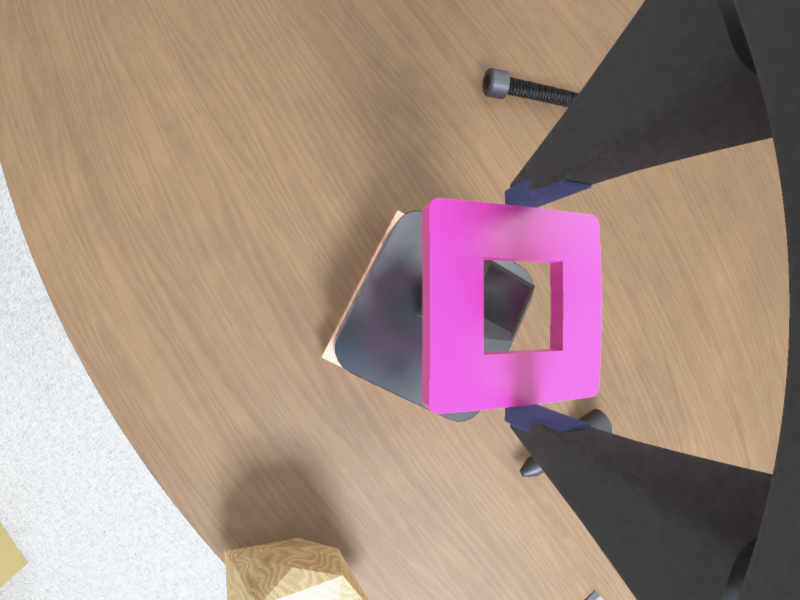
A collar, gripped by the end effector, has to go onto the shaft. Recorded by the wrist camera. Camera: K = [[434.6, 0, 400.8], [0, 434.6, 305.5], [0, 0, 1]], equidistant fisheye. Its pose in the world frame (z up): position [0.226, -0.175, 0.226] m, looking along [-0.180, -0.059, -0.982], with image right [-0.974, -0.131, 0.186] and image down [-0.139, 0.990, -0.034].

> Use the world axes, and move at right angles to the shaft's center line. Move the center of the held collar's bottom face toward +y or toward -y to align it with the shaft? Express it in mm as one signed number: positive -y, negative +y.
+2.9

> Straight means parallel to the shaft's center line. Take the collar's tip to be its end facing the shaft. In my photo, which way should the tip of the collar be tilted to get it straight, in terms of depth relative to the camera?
Away from the camera

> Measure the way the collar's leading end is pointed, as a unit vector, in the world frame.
[0.07, -0.02, -1.00]

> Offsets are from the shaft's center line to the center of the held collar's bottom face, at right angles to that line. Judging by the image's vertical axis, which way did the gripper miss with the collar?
Down

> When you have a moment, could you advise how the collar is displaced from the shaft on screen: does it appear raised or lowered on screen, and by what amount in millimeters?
Lowered, 2.6 mm

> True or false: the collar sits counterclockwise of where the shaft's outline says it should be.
True.

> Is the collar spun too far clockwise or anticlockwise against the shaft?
anticlockwise

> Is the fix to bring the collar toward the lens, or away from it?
Away from the lens, 1.8 mm.

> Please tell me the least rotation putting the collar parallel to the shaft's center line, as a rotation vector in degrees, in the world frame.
[1, 4, 0]

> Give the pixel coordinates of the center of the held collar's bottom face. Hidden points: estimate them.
[513, 305]

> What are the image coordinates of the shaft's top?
[501, 298]

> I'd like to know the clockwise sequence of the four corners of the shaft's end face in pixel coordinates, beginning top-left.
[490, 264], [531, 288], [511, 332], [469, 309]

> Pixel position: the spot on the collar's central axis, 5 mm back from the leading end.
[522, 305]

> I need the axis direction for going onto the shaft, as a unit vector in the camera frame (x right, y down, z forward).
[-0.19, 0.03, 0.98]

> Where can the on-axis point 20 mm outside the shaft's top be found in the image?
[530, 294]

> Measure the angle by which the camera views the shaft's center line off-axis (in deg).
24°

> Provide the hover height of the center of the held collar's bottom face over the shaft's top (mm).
12.5 mm

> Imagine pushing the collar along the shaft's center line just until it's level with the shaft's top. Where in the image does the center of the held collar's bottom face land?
[496, 307]

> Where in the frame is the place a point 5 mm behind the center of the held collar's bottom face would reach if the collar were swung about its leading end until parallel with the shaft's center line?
[521, 305]
